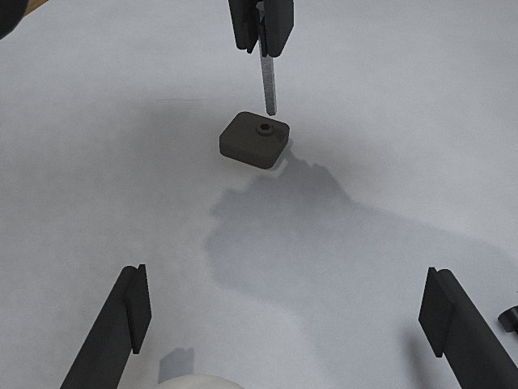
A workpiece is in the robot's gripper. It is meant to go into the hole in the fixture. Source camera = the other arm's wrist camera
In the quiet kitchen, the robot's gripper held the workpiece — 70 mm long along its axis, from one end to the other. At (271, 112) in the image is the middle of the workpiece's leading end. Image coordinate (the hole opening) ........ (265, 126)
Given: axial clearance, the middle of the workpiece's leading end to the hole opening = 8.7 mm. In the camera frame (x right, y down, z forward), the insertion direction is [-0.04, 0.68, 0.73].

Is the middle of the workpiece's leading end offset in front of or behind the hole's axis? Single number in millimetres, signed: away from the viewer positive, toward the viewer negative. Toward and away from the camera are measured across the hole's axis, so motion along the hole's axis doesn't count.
+2
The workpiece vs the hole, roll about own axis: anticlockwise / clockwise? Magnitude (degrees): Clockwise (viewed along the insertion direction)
Can't tell exactly from this view: somewhere between 23° clockwise and 14° anticlockwise. A closer look or another angle would help.
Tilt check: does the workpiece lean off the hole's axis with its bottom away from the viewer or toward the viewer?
Away
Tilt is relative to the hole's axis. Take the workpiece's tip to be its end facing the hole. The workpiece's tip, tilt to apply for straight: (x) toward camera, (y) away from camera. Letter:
x
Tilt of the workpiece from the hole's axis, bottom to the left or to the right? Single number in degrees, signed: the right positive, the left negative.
+6
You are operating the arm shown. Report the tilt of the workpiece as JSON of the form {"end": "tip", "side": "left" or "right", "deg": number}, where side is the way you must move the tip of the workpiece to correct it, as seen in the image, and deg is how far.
{"end": "tip", "side": "left", "deg": 6}
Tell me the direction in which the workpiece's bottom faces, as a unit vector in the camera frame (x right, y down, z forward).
[0.08, 0.42, 0.91]
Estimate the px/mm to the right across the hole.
1.8
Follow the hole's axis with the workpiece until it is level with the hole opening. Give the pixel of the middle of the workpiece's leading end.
(270, 125)
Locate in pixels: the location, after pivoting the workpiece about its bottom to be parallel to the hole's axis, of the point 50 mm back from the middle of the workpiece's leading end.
(279, 20)
